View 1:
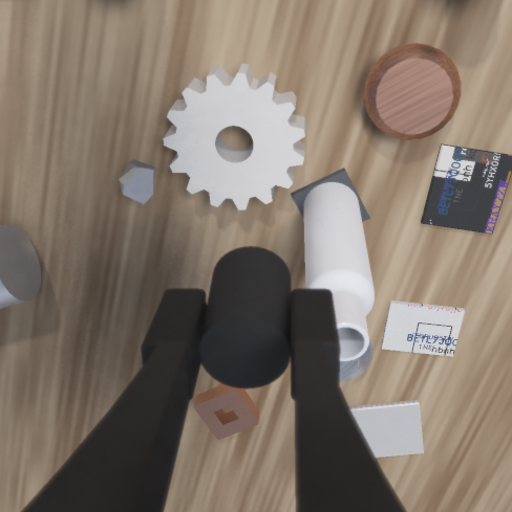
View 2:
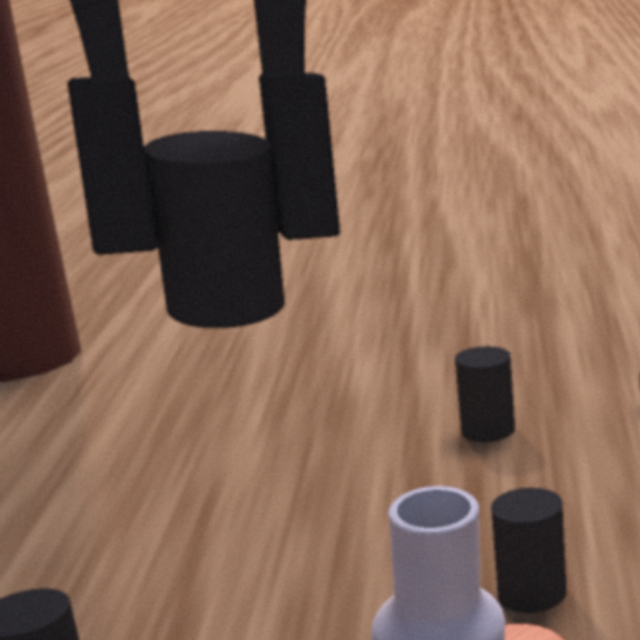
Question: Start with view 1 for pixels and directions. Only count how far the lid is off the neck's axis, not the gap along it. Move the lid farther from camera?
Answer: Yes
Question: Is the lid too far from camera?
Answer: No
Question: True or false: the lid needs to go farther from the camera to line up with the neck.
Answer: True
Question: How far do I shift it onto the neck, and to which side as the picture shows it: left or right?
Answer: 24 mm to the right
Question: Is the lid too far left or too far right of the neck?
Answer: left
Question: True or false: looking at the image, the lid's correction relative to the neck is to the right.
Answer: True
